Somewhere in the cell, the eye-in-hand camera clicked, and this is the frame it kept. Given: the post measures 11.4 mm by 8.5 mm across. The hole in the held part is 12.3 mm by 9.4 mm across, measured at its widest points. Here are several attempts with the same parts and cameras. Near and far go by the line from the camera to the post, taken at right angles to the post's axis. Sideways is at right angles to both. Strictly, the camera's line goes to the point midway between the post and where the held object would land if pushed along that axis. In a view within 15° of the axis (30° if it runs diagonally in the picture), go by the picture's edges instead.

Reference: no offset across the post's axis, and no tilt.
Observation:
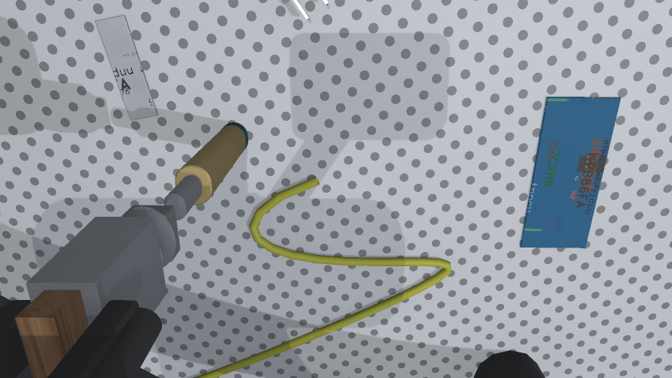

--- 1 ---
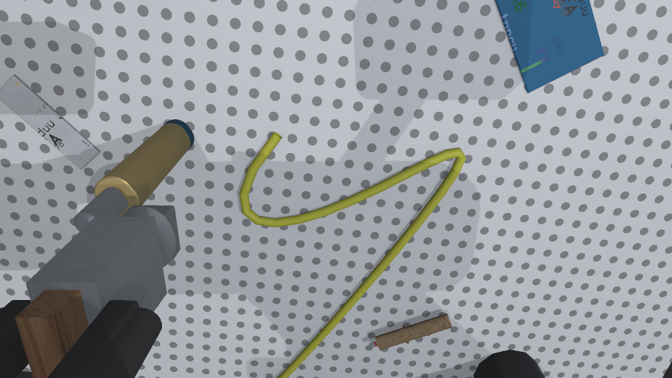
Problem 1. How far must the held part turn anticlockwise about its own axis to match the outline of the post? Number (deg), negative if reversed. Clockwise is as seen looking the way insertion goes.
29
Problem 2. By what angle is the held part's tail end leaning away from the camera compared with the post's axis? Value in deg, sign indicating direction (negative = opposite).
-1
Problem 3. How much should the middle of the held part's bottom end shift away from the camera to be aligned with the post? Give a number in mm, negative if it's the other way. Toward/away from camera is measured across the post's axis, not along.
18

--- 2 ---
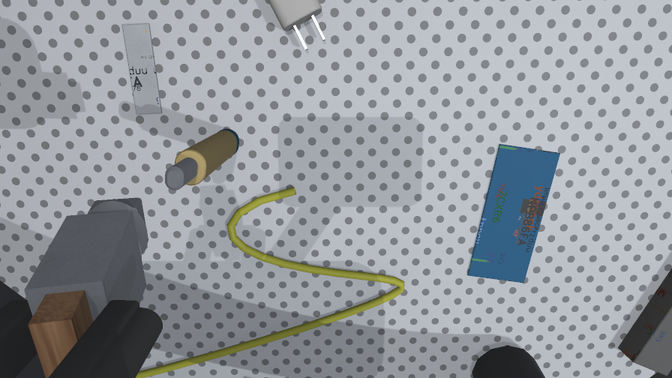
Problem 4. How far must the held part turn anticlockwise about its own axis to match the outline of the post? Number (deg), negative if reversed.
-8
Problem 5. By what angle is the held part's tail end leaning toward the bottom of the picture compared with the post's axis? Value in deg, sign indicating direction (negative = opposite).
10
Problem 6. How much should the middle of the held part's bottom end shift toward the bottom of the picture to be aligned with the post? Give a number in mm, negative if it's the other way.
-3

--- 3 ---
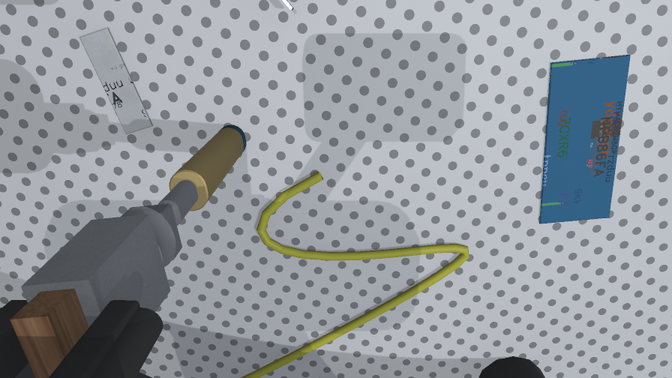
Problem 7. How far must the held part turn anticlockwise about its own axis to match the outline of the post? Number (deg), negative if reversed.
0
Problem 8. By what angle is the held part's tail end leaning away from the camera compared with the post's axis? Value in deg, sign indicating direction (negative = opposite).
0
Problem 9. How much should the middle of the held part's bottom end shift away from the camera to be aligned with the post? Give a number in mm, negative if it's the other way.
0
